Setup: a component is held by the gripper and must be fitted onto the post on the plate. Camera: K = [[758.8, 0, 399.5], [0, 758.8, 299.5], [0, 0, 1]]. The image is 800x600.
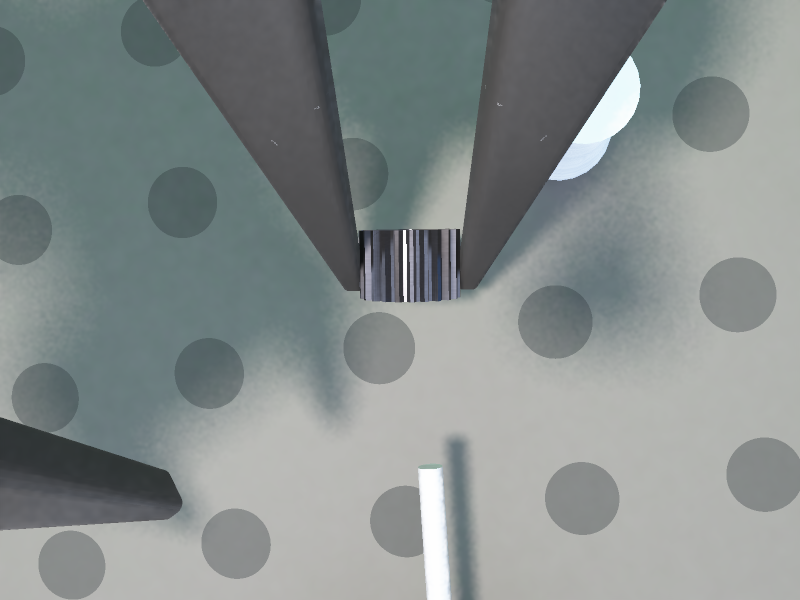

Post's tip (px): (430, 466)
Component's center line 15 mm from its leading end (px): (409, 234)
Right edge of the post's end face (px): (442, 465)
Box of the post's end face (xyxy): [417, 463, 442, 469]
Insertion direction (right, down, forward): [0.07, 1.00, 0.02]
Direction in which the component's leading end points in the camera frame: [0.01, 0.99, 0.10]
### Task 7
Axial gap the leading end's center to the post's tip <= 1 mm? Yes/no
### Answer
No
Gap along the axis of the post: 0.0390 m
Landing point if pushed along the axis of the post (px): (421, 457)
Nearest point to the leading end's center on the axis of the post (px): (418, 297)
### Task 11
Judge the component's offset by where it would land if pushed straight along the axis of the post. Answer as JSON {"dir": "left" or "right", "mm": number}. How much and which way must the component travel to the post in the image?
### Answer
{"dir": "right", "mm": 2.0}
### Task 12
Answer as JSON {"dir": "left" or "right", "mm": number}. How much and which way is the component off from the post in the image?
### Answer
{"dir": "left", "mm": 2.0}
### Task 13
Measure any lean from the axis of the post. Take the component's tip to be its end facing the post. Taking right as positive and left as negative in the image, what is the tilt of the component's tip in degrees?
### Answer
-3°
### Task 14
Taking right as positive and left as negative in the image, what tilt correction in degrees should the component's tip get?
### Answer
3°
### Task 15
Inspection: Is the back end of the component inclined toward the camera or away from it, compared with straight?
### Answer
The back end is inclined 5° toward the camera.
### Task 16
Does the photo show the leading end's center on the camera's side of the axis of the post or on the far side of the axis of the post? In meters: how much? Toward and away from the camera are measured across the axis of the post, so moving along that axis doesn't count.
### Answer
Far side, 0.0095 m
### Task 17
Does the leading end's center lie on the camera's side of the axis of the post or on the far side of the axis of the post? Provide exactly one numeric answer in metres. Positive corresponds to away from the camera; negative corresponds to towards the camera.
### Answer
0.0095
